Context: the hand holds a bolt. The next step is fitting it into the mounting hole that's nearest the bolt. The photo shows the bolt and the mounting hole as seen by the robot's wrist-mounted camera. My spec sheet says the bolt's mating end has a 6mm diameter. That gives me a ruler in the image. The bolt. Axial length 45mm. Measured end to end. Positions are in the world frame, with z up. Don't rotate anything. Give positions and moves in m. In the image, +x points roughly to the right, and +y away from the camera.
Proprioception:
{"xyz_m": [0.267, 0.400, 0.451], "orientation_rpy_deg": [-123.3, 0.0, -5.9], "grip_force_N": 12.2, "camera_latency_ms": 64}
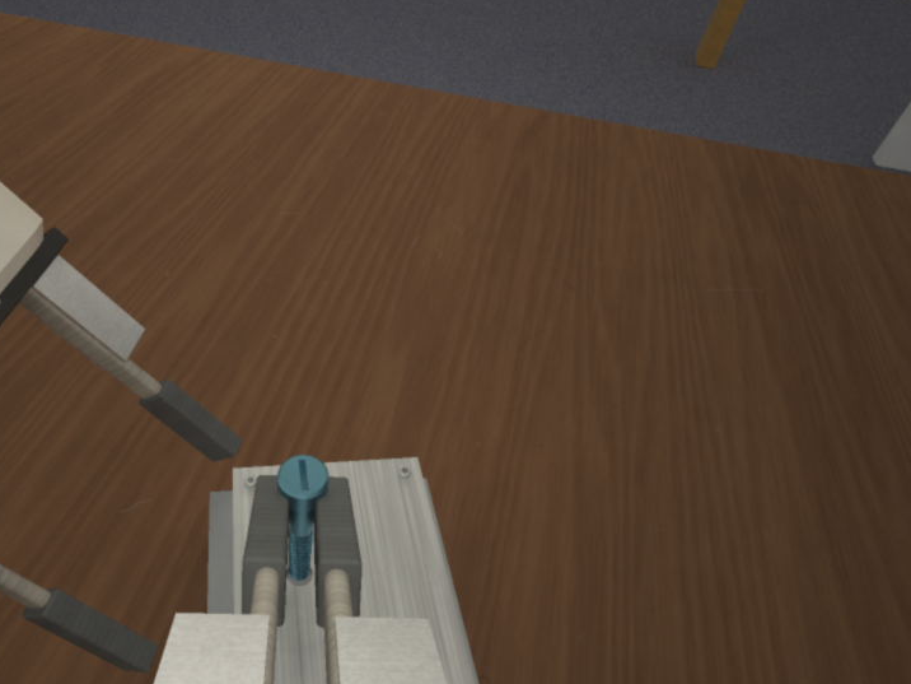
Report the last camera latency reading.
64 ms

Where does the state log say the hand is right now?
[0.267, 0.400, 0.451]

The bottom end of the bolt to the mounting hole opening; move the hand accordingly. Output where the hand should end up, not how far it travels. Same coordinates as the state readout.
[0.268, 0.403, 0.443]
